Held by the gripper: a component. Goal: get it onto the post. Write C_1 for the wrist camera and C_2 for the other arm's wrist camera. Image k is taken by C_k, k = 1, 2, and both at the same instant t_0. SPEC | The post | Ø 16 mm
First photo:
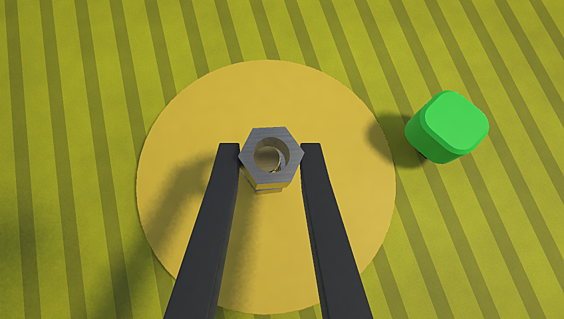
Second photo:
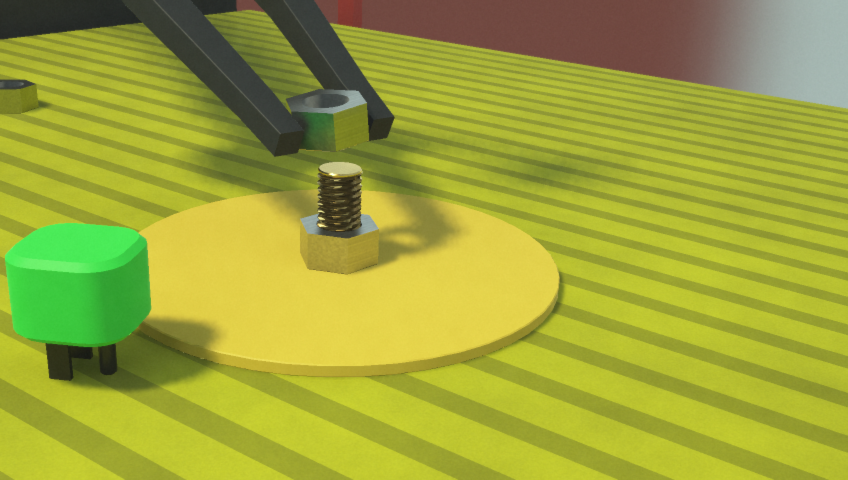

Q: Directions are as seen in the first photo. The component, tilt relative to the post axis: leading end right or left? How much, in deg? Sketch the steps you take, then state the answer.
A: Leading end at [268, 162]
10 mm back along its center line: [270, 156]
If it were straight, that would be at [268, 156]
The difference has a component of 2.5 px right
At about 2.22 px/mm, that's 2.5 / 2.22 = 1.1 mm
Its back end leans asin(1.1 / 10) = 6° that way, so its leading end points left
Answer: 6° left

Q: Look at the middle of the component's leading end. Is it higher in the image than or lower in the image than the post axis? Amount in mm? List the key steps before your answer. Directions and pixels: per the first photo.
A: Leading end at [268, 162], post at [265, 158]
Gap along the axis ≈ 9.8 mm
Pushed straight on, it lands at [268, 167]
Its miss has a component of 8.8 px down in the image
Scale that way ≈ 1.89 px/mm
Offset = 8.8 / 1.89 = 4.7 mm
Answer: 4.7 mm lower

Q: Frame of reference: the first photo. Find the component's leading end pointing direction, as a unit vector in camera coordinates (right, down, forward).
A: [-0.11, 0.27, 0.96]

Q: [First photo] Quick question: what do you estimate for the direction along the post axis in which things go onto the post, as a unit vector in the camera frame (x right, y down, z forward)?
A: [0.00, 0.27, 0.96]

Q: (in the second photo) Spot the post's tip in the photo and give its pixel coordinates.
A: [340, 167]

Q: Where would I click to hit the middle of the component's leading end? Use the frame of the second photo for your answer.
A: [328, 138]

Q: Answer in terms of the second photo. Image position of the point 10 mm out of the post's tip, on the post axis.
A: [340, 140]

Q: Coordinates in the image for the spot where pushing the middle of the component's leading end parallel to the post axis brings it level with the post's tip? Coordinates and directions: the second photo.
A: [328, 165]

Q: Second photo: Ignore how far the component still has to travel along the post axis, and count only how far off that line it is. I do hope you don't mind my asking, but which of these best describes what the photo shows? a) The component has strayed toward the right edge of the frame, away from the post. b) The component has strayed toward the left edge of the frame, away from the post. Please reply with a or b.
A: b

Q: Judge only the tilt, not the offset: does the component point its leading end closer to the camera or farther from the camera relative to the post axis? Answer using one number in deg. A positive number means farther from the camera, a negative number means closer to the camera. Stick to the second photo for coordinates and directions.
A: 4

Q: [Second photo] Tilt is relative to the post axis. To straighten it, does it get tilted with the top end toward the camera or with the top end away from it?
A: Top away
